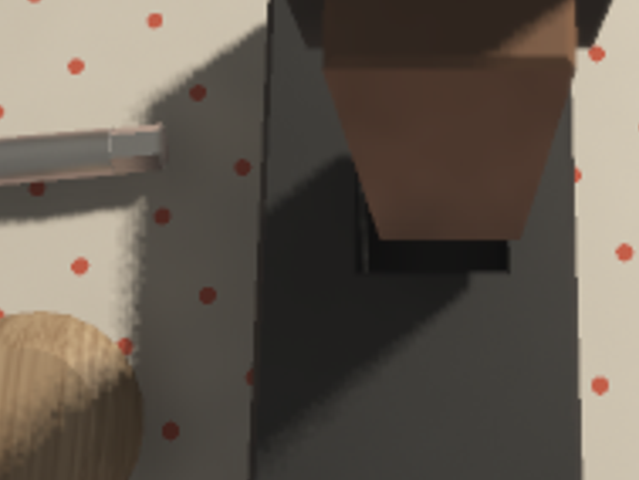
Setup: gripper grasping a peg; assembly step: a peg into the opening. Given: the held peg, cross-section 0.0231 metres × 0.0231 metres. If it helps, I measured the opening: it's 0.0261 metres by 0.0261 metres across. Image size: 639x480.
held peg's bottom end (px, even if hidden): x=450, y=172
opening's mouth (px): x=431, y=197
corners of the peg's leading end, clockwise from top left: x=388, y=111, x=512, y=111, x=514, y=235, x=386, y=235
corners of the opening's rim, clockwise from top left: x=358, y=124, x=505, y=124, x=507, y=272, x=355, y=272
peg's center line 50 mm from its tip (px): x=450, y=99
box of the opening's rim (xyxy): [355, 124, 507, 272]
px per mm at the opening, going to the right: 5.7
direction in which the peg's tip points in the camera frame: [0.00, 0.29, 0.96]
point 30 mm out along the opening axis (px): x=429, y=161
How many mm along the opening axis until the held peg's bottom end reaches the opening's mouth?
Hard to tell when looking along the axis: probably 0 to 22 mm. A side view would help.
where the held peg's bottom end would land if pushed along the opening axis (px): x=450, y=183
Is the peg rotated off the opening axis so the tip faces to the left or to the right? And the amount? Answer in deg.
0°
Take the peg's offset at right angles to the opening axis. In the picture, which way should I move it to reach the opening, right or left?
left
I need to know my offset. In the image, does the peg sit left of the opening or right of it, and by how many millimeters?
Right of it, 3.3 mm
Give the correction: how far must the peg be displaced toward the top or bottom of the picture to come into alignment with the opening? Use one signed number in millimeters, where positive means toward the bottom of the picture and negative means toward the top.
+2.5 mm
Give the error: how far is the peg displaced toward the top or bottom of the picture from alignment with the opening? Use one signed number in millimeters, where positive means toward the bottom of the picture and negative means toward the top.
-2.5 mm
